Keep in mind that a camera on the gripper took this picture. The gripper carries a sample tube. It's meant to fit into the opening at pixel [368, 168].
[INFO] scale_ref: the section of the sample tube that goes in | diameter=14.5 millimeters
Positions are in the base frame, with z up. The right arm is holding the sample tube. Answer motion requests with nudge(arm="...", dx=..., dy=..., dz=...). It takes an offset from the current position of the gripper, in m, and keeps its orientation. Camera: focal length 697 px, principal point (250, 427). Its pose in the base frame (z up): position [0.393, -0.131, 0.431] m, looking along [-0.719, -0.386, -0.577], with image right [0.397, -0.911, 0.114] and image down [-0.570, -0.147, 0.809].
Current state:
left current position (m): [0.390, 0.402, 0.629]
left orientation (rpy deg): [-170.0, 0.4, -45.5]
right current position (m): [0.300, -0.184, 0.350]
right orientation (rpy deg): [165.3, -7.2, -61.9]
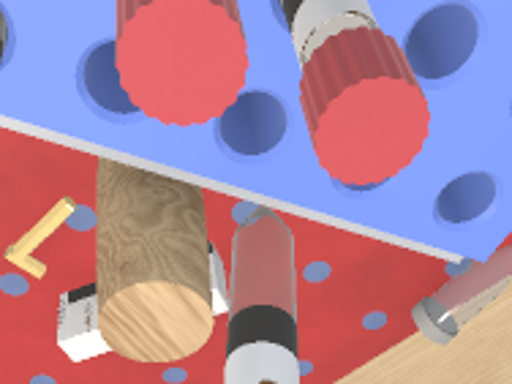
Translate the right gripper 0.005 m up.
nudge(arm="right", dx=0.000, dy=0.000, dz=0.005)
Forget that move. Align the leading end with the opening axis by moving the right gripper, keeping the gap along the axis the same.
nudge(arm="right", dx=0.018, dy=-0.020, dz=0.000)
